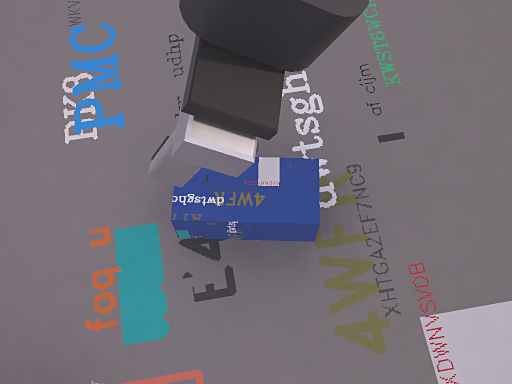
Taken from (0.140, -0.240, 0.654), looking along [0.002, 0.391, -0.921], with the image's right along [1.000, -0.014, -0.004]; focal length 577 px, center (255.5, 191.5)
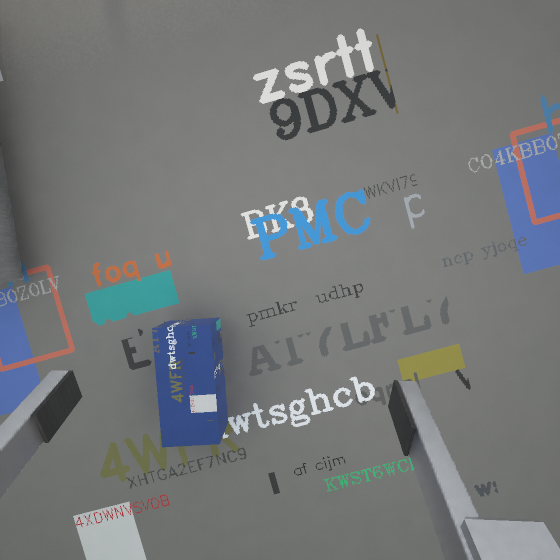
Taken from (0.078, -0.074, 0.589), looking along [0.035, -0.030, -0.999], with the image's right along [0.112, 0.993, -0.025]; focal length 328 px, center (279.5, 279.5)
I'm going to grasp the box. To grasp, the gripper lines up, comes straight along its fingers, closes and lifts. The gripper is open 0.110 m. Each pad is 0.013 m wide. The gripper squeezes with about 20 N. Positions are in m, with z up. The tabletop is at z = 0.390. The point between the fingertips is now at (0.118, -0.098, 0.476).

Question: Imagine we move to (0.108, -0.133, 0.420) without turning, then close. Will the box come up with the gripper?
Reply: No.

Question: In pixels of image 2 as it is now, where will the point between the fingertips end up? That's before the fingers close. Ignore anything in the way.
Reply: (182, 337)

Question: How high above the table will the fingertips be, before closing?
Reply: 0.030 m

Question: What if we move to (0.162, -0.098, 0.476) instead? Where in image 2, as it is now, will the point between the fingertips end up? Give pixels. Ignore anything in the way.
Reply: (247, 509)

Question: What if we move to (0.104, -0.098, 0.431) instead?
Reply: (245, 325)

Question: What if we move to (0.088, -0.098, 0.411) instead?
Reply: (246, 290)

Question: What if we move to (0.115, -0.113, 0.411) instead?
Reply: (225, 342)
